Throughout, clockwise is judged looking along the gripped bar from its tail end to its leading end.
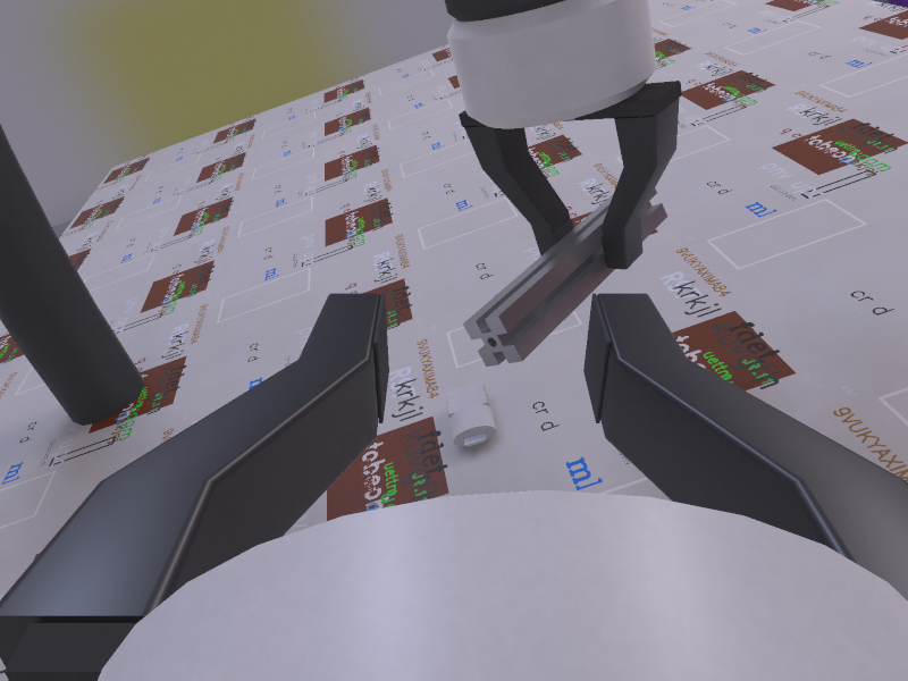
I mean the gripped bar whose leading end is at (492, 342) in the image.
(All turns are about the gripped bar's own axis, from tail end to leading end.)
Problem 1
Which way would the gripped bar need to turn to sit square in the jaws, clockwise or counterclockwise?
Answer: counterclockwise
